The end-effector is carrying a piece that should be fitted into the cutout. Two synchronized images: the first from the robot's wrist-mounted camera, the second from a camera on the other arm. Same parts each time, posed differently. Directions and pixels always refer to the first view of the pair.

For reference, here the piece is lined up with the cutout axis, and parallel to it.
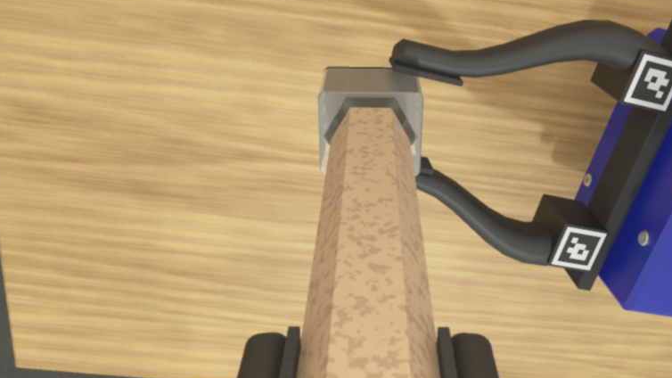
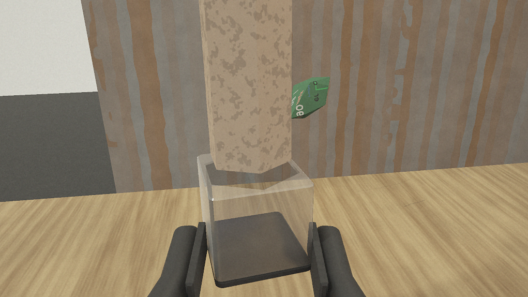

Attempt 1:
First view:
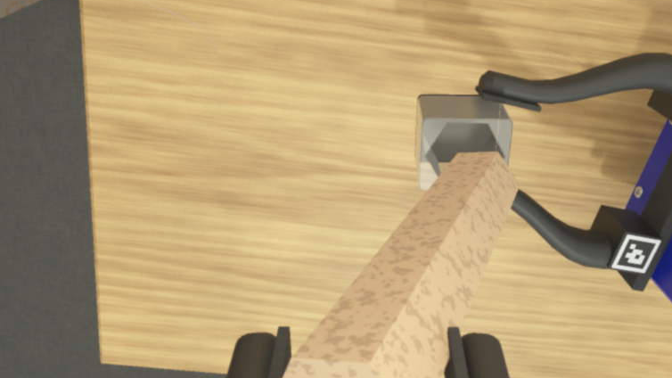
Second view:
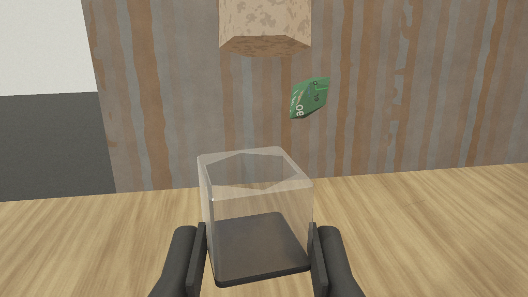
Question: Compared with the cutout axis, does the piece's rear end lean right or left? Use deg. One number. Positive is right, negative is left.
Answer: -15
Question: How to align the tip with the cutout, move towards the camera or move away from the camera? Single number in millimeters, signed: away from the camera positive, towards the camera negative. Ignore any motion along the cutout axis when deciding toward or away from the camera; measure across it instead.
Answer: 4.3
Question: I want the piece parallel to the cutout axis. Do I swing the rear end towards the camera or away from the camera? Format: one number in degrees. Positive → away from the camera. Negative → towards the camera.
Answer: 14
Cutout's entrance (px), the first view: (465, 156)
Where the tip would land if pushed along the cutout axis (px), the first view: (466, 143)

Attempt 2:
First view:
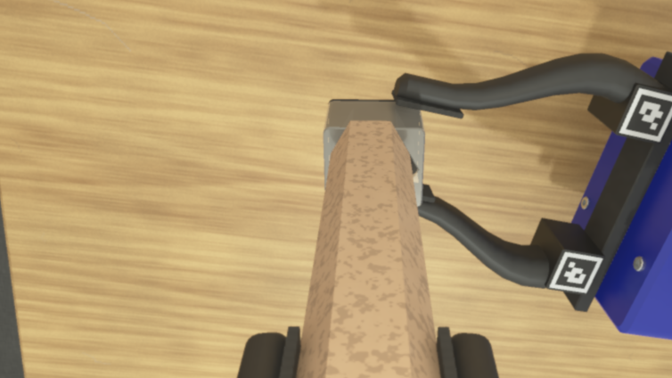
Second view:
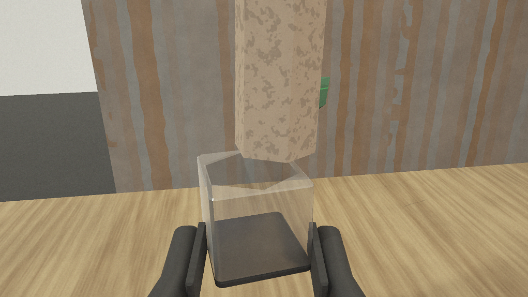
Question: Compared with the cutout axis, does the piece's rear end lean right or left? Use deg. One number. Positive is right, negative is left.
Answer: 0
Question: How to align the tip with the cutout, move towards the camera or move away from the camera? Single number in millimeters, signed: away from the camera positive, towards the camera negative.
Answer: 7.1
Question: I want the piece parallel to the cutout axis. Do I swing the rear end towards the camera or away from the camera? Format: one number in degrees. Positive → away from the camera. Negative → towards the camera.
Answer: 3
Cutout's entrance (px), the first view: (373, 169)
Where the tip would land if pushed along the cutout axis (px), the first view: (370, 147)

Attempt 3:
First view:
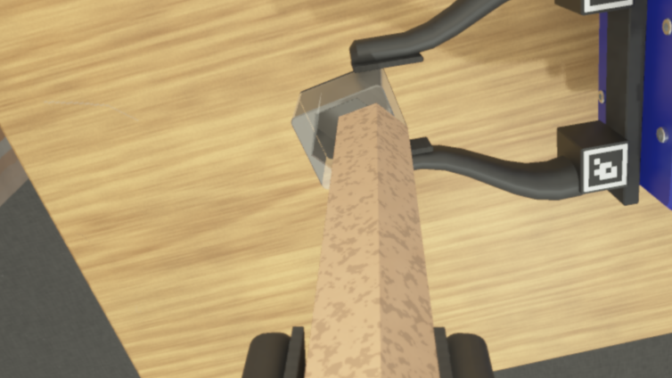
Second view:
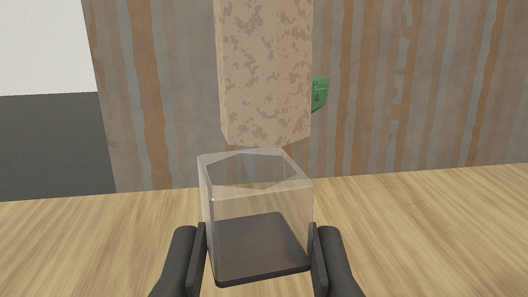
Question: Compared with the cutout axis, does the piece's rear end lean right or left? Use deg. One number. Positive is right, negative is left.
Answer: 0
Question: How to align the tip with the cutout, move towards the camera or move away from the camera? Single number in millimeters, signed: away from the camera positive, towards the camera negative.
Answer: 5.1
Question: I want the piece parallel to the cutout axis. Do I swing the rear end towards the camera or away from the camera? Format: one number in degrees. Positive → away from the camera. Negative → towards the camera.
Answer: 0
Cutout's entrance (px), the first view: (351, 139)
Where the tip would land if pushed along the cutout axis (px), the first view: (370, 124)

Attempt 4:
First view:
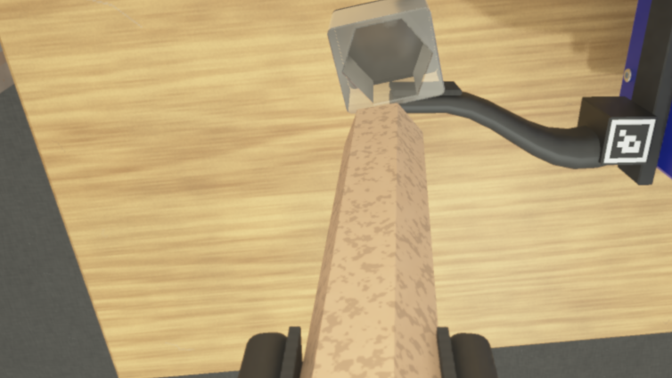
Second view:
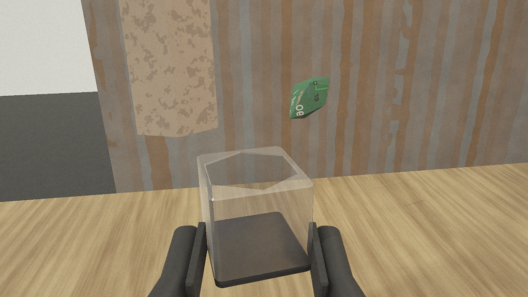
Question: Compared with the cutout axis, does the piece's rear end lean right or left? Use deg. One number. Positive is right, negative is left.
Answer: -2
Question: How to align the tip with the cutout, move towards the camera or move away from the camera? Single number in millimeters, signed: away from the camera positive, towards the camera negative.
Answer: -17.9
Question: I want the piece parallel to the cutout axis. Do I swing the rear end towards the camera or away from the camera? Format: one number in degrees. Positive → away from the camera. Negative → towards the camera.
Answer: 0
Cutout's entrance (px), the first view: (387, 62)
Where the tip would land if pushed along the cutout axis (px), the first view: (382, 122)
